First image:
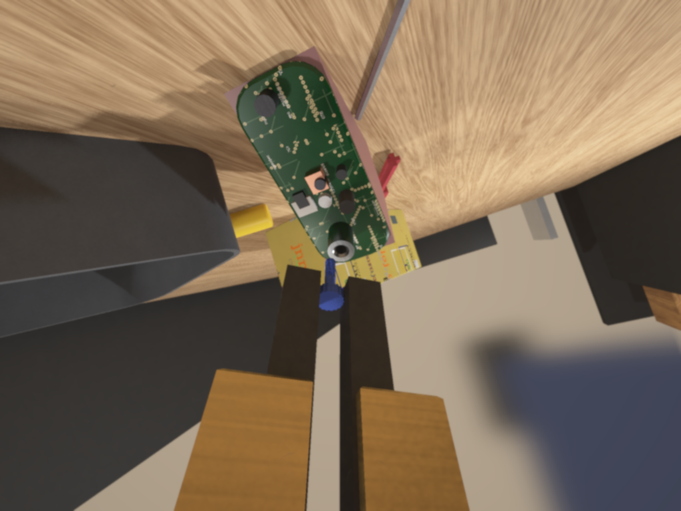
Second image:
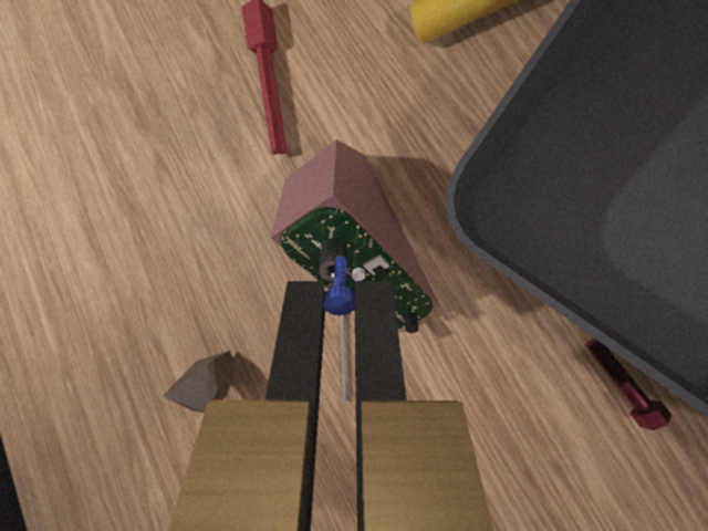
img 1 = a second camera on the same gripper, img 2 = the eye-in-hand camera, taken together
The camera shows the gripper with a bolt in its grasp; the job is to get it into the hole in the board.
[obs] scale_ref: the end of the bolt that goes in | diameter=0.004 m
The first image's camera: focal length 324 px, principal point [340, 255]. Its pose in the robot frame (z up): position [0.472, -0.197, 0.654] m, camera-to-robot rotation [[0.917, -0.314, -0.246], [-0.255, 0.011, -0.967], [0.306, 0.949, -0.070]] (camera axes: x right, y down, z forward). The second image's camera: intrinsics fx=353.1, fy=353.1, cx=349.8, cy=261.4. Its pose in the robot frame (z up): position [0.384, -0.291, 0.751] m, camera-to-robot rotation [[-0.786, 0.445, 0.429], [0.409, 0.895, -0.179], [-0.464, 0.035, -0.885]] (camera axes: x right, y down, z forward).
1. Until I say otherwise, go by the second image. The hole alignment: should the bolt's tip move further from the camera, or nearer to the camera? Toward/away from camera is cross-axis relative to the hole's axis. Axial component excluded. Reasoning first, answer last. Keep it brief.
The second image: tip at [340, 259], hole at [333, 271]
The first image: tip at [330, 261], hole at [341, 251]
Let g be the gap along the axis, d the offset away from the second image's camera, and s the offset to the right in the second image
s ≈ 2.3 mm
In the second image it looks -4.0 mm out along the axis: 0.71 g + 0.7 d - 0.01 s = -4.0
In the first image it looks 3.8 mm out along the axis: 0.63 g - 0.74 d - 0.25 s = 3.8
Solving: g = 0.1 mm, d = -5.8 mm
=> further
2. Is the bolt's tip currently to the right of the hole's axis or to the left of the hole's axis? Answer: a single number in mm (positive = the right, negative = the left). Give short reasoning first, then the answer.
Tip at [340, 259], hole at [333, 271]
Gap along the axis ≈ 0.1 mm
Pushed straight in, it lands at [340, 259]
Its miss has a component of 6.8 px to the right
Scale that way ≈ 2.91 px/mm
Offset = 6.8 / 2.91 = 2.3 mm
=> 2.3
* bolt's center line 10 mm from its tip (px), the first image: [330, 280]
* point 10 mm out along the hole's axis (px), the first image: [341, 269]
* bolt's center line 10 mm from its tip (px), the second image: [340, 281]
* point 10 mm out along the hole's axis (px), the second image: [332, 293]
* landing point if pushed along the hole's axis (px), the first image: [330, 261]
